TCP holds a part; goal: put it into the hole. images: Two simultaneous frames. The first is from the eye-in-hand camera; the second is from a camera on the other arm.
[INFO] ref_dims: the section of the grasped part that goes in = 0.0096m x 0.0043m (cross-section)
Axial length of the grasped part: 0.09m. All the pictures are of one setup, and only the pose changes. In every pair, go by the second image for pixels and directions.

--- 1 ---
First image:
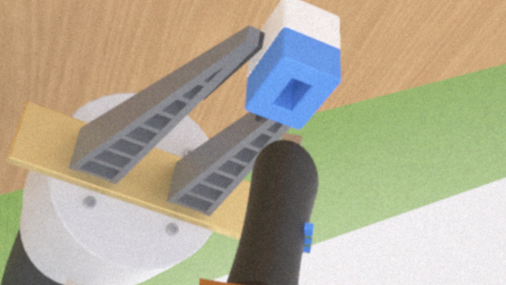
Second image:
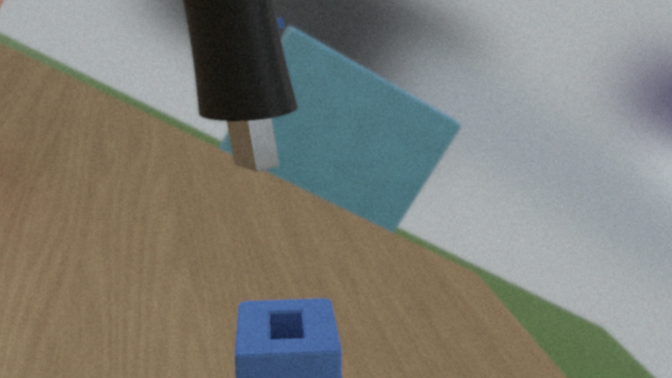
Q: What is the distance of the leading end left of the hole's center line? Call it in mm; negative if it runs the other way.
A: 4.5
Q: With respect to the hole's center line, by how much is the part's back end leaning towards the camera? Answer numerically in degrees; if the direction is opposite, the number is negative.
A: 1
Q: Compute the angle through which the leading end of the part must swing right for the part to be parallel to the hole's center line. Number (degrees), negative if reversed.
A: -8

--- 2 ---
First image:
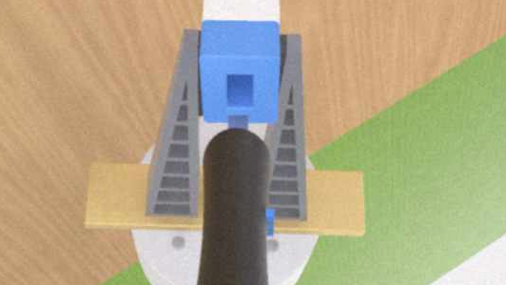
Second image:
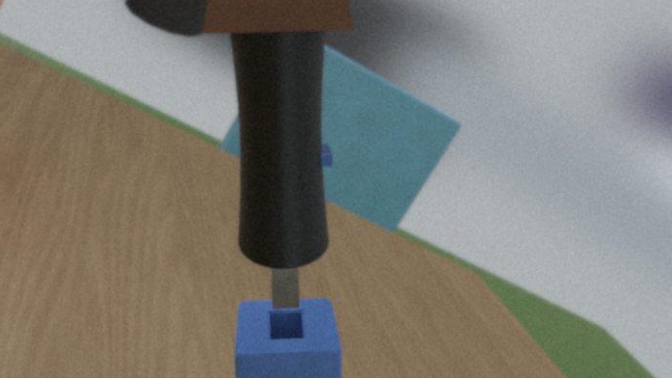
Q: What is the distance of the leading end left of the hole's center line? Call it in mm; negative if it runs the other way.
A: 0.1
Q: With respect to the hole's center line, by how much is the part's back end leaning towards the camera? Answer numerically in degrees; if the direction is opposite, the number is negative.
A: 1
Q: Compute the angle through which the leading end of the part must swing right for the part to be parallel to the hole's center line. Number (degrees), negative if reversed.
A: 0

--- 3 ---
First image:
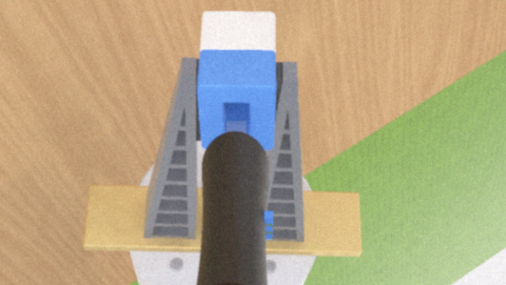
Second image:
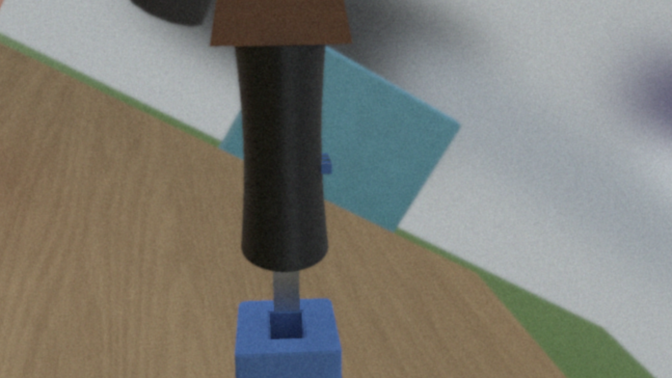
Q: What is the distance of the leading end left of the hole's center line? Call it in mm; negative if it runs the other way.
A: 0.0
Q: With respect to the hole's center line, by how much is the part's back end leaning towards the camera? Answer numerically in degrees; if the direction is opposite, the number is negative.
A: 0
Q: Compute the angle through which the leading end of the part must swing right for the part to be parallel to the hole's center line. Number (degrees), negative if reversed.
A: 0

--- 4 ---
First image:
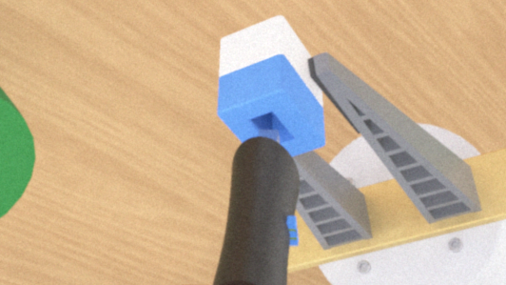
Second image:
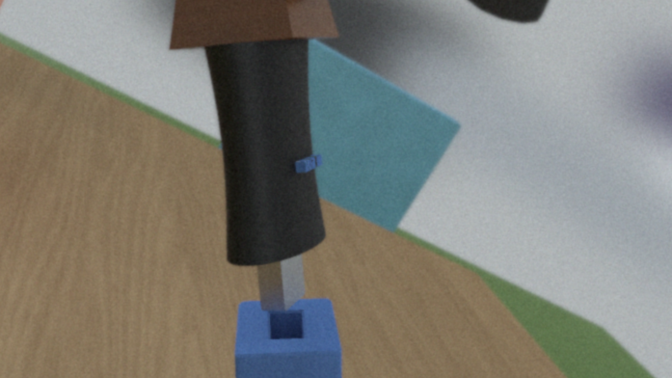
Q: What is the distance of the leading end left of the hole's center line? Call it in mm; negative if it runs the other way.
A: 0.4
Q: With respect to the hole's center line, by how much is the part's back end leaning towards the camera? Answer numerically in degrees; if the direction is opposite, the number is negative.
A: -5
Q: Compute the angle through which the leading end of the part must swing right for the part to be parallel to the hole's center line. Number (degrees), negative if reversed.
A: -4
